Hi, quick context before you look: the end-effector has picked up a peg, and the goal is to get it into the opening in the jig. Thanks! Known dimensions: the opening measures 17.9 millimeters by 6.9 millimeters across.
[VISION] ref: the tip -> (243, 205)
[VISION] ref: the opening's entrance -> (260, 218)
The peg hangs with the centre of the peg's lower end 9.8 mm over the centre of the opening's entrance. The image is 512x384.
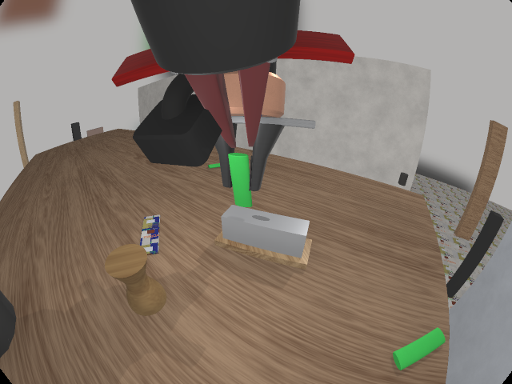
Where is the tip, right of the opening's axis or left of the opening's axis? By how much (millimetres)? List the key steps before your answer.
Tip at (243, 205), opening at (260, 218)
Gap along the axis ≈ 9.8 mm
Pushed straight in, it lands at (243, 213)
Its miss has a component of 17.2 px left
Scale that way ≈ 1.04 px/mm
Offset = 17.2 / 1.04 = 16.5 mm
So: Left, 16.5 mm
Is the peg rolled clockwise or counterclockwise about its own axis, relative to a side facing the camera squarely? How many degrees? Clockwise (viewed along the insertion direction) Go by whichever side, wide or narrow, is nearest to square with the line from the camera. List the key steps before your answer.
Across its tip, its midline runs from (236, 204) to (251, 206)
Square to the camera, that would run from (235, 206) to (251, 204)
So it's rolled about 22° clockwise
So: Clockwise, 22°
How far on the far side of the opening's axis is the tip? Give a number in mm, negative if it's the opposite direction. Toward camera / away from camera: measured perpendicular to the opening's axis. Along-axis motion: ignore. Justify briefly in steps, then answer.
Tip at (243, 205), opening at (260, 218)
Gap along the axis ≈ 9.8 mm
Pushed straight in, it lands at (243, 213)
Its miss has a component of 4.0 px away from the camera
Scale that way ≈ 0.58 px/mm
Offset = 4.0 / 0.58 = 6.9 mm
So: 6.9
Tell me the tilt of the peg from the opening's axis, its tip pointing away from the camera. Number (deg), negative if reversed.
11
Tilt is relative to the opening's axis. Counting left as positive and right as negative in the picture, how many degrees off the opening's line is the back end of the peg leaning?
4°
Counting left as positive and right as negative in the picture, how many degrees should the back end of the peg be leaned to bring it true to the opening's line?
-4°
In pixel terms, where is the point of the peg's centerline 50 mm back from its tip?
(238, 158)
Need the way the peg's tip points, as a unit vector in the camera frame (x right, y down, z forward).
[0.04, 0.80, 0.60]
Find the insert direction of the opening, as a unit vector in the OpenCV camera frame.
[-0.03, 0.90, 0.43]
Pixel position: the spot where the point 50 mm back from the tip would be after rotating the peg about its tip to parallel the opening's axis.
(243, 154)
